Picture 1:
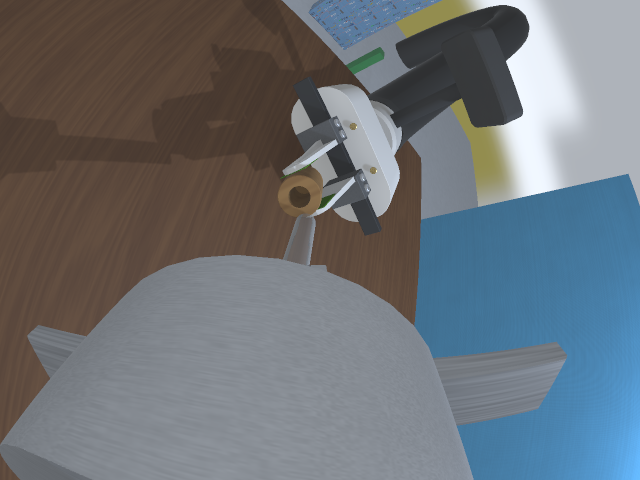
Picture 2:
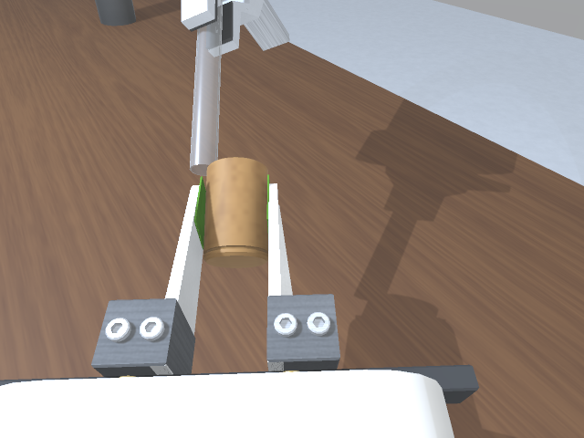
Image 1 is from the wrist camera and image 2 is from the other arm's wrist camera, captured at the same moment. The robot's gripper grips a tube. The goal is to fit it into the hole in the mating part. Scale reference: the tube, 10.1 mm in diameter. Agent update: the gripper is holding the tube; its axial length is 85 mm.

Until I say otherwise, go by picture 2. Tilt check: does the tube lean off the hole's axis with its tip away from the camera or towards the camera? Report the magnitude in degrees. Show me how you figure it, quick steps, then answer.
Tip at (203, 170)
50 mm back along its center line: (208, 59)
If it were straight, that would be at (208, 59)
The difference has a component of 0.0 px away from the camera
At about 1.67 px/mm, that's 0.0 / 1.67 = 0.0 mm
Its back end leans asin(0.0 / 50) = 0° that way
Answer: 0°
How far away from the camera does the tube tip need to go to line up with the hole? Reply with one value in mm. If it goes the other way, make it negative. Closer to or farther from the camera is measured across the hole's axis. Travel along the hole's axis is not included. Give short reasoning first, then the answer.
Picture 2: tip at (203, 170), hole at (237, 170)
Picture 1: tip at (305, 223), hole at (299, 197)
Let g be the gap along the axis, d the offset away from picture 2's camera, and s the offset to the right in picture 2
s ≈ -12.5 mm
In picture 2 it looks -0.3 mm out along the axis: 0.9 g - 0.43 d - 0.02 s = -0.3
In picture 1 it looks 11.0 mm out along the axis: 0.26 g + 0.82 d - 0.52 s = 11.0
Solving: g = 1.7 mm, d = 4.9 mm
Answer: -4.9
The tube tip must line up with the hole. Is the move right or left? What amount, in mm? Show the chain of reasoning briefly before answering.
Tip at (203, 170), hole at (237, 170)
Gap along the axis ≈ 1.8 mm
Pushed straight in, it lands at (203, 174)
Its miss has a component of 34.5 px left
Scale that way ≈ 2.76 px/mm
Offset = 34.5 / 2.76 = 12.5 mm
Answer: Right, 12.5 mm
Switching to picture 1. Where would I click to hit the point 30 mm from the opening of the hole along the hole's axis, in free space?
(292, 215)
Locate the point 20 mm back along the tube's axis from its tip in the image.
(302, 237)
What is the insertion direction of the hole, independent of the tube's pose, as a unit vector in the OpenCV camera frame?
[0.04, -0.37, 0.93]
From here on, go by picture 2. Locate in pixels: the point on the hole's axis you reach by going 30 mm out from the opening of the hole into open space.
(238, 100)
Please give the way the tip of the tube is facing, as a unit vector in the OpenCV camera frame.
[0.03, 0.95, -0.31]
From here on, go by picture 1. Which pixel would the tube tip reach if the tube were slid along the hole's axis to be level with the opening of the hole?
(305, 221)
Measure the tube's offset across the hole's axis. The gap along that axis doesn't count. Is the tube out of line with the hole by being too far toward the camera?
No
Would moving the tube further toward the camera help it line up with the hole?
Yes
